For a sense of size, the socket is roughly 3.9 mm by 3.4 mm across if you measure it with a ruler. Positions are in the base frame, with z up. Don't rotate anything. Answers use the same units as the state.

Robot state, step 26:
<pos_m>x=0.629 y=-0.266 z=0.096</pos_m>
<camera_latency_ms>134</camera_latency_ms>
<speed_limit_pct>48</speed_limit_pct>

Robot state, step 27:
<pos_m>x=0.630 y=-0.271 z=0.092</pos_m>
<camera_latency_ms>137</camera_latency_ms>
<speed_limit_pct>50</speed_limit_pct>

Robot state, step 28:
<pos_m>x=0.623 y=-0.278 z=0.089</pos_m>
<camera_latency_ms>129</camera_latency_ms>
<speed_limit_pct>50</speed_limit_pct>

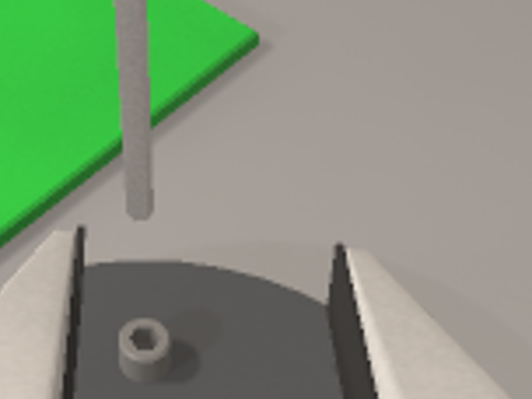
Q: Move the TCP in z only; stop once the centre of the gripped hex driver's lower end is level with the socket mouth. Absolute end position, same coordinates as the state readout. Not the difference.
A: x=0.623 y=-0.278 z=0.065
